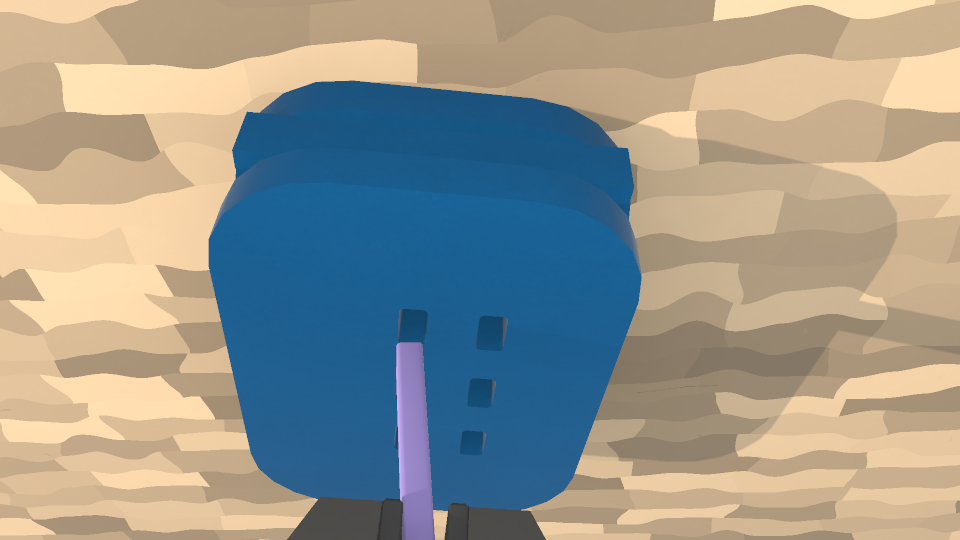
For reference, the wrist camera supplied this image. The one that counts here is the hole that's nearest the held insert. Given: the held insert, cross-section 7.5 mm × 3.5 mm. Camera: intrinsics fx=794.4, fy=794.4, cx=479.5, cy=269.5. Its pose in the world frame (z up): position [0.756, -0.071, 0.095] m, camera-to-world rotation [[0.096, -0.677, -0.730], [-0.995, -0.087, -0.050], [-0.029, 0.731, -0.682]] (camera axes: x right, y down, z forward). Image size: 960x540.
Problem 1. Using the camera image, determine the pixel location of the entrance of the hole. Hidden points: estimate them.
(412, 327)
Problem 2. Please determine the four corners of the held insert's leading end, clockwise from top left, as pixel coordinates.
(396, 342), (422, 342), (420, 376), (396, 377)
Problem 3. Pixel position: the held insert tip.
(409, 360)
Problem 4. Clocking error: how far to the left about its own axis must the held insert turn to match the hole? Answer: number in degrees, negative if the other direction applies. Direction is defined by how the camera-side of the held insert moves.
-1
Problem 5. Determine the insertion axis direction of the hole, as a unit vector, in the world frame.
[0.00, 0.00, -1.00]
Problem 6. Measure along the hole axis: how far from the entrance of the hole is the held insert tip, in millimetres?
6.5 mm
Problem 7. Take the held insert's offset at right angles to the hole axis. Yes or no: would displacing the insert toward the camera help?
No
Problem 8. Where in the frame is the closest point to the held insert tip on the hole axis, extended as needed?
(408, 363)
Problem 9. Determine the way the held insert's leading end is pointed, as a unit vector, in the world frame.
[-0.06, 0.12, -0.99]
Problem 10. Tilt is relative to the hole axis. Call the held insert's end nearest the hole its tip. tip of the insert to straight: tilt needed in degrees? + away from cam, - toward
-4°
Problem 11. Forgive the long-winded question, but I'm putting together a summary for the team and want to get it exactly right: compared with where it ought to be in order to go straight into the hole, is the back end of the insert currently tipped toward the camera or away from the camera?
Toward
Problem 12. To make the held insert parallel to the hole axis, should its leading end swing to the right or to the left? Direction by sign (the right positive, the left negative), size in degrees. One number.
+7
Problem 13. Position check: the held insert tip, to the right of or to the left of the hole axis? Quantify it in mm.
0.0 mm
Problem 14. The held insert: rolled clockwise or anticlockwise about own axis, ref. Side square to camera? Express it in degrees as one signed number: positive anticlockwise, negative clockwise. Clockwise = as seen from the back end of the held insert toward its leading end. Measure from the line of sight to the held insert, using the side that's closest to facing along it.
-3
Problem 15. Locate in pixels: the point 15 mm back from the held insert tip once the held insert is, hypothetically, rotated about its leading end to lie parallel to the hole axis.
(398, 455)
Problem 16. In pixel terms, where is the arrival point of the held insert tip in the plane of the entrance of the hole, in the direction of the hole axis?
(413, 324)
